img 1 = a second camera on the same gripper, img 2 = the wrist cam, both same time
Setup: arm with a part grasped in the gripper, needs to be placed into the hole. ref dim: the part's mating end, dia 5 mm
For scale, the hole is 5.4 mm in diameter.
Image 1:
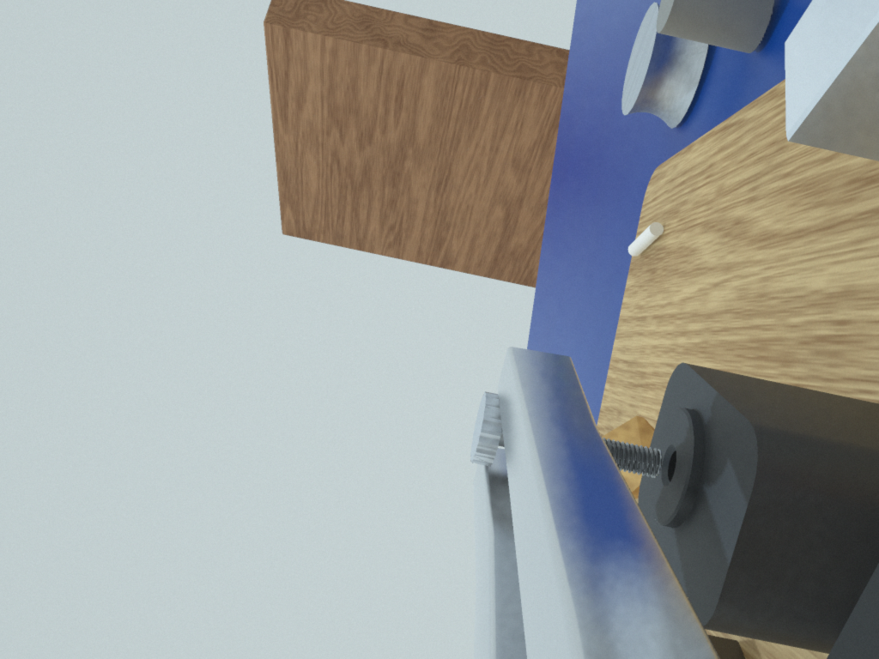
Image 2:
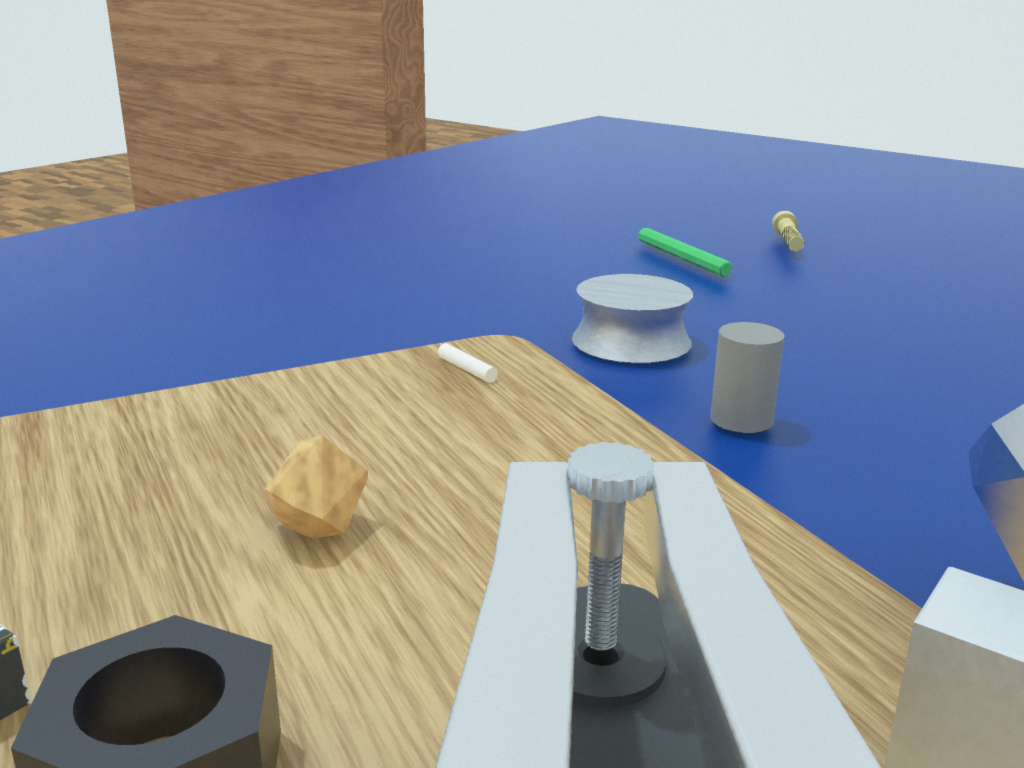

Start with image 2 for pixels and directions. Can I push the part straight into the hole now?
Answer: Yes. It's lined up and straight, so slide it straight in.
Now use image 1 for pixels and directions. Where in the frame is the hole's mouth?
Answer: (668, 465)
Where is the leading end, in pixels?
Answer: (657, 463)
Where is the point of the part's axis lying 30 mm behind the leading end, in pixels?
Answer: (482, 427)
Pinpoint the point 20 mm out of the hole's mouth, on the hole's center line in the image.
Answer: (552, 441)
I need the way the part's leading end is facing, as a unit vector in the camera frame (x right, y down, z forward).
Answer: [0.98, 0.20, 0.03]
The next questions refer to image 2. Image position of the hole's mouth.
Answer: (600, 650)
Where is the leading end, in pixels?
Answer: (600, 640)
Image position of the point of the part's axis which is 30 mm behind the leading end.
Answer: (610, 466)
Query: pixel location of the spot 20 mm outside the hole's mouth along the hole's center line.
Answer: (607, 538)
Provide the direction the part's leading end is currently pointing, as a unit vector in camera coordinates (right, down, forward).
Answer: [-0.01, 0.92, 0.40]
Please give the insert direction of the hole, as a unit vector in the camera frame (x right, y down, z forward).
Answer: [-0.01, 0.92, 0.40]
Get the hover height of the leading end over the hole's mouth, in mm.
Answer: 1.9 mm
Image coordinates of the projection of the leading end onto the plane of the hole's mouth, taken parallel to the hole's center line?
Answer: (600, 651)
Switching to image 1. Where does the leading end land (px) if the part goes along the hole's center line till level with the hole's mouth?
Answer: (668, 465)
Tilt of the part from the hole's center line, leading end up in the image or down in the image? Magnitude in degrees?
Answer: 0 degrees
